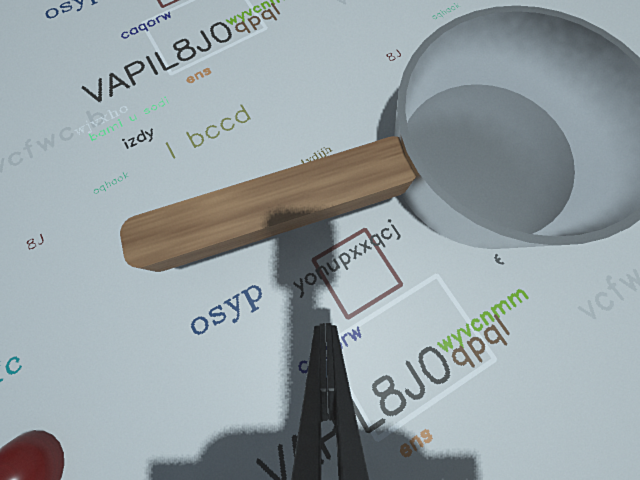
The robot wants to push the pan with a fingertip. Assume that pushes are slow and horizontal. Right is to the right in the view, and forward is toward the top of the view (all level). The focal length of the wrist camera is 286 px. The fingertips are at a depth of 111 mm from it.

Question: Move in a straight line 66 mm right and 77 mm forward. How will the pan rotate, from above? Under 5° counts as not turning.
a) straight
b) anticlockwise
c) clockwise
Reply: a

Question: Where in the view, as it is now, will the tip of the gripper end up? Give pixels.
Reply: [472, 154]

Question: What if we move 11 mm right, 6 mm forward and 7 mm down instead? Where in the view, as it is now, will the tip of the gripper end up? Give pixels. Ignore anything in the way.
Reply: [351, 320]

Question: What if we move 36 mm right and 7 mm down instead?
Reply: [413, 335]
